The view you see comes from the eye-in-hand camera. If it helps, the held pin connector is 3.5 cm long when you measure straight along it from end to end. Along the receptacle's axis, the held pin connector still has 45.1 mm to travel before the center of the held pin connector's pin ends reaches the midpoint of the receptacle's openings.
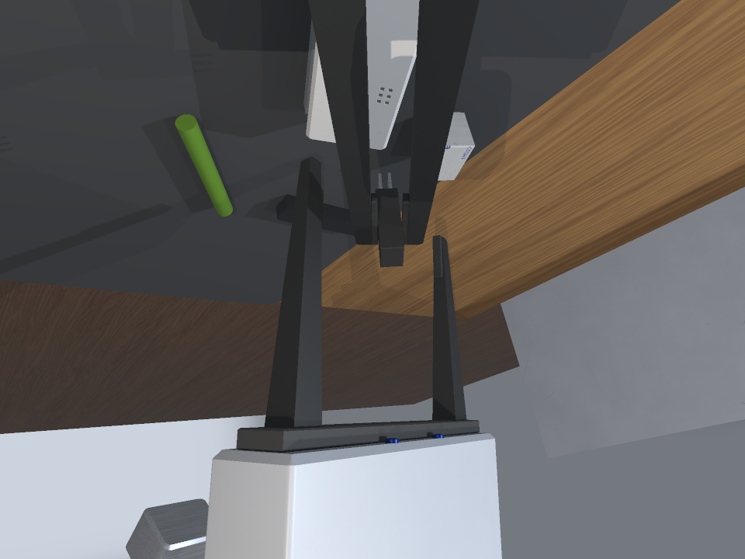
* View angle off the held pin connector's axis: 46.9°
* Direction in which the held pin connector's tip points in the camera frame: [-0.07, -0.85, 0.53]
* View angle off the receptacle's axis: 44.1°
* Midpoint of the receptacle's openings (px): (384, 96)
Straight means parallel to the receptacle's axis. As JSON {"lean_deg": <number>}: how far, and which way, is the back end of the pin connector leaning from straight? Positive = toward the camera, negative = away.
{"lean_deg": 6.6}
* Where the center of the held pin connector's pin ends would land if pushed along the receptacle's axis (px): (386, 92)
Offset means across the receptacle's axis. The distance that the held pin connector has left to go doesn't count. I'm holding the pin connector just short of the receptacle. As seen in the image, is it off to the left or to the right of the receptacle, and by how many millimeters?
To the right, 1 mm
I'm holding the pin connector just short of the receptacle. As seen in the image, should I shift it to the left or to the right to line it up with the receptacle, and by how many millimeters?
To the left, 1 mm
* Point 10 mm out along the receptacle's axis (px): (383, 114)
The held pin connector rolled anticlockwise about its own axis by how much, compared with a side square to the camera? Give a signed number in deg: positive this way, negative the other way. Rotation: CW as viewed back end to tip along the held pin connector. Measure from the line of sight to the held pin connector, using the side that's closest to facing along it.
-4.2
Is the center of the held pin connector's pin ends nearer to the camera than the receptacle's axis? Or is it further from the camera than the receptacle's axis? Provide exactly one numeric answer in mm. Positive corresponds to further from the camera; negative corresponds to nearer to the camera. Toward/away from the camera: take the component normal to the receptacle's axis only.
-2
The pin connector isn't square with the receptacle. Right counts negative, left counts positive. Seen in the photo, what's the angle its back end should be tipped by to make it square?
5.1°
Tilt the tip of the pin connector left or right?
Right
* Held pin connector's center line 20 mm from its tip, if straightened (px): (383, 226)
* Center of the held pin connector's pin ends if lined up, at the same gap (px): (382, 184)
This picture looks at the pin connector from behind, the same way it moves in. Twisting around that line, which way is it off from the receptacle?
Counterclockwise.
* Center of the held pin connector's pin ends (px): (384, 180)
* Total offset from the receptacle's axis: 2 mm
